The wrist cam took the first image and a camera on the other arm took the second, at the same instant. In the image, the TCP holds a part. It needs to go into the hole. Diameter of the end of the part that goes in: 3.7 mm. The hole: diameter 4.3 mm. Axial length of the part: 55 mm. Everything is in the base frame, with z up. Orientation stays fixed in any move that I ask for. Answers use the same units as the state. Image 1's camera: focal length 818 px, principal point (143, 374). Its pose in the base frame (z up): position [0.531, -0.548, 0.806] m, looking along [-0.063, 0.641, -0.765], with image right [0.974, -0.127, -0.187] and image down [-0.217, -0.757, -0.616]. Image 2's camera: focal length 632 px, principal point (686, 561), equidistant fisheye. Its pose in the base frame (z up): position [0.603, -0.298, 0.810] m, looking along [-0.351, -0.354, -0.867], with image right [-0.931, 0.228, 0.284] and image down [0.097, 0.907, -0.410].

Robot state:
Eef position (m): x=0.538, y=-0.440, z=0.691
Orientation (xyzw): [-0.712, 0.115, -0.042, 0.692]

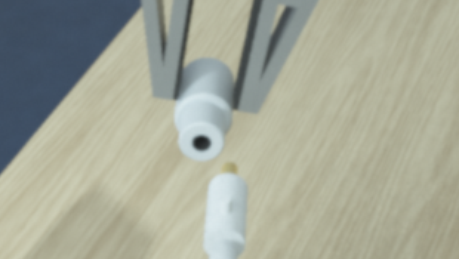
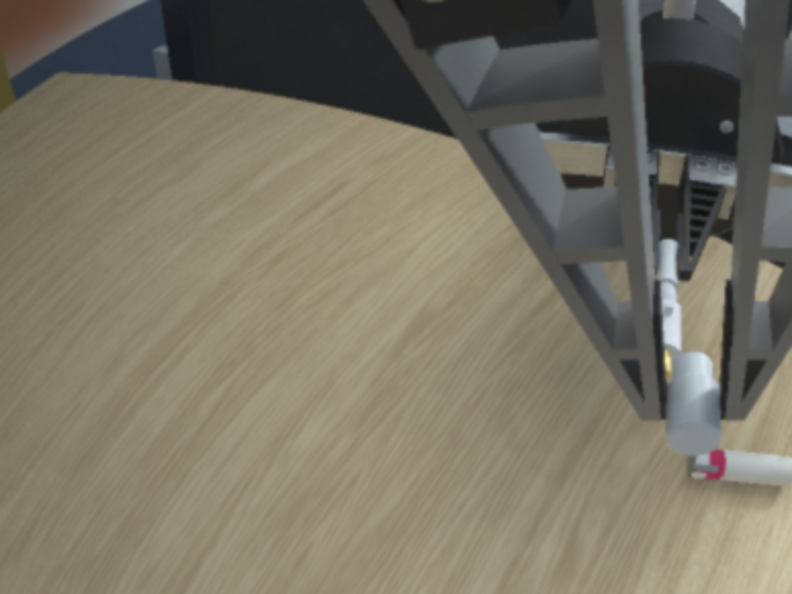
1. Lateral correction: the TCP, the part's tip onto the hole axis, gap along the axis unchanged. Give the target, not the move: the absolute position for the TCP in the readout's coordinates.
x=0.533, y=-0.439, z=0.698
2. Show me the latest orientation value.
[-0.712, 0.115, -0.042, 0.692]
